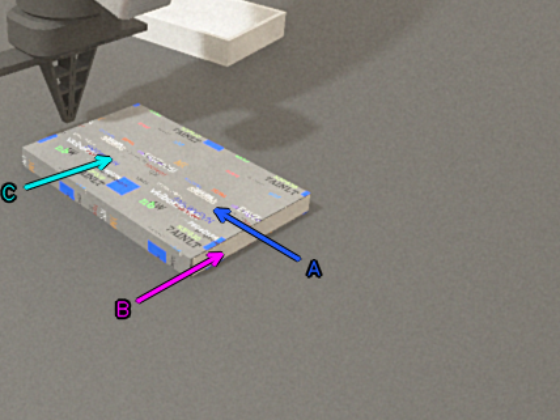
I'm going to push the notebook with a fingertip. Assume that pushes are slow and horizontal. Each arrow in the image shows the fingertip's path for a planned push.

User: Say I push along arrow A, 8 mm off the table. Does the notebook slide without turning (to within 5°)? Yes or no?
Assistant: Yes
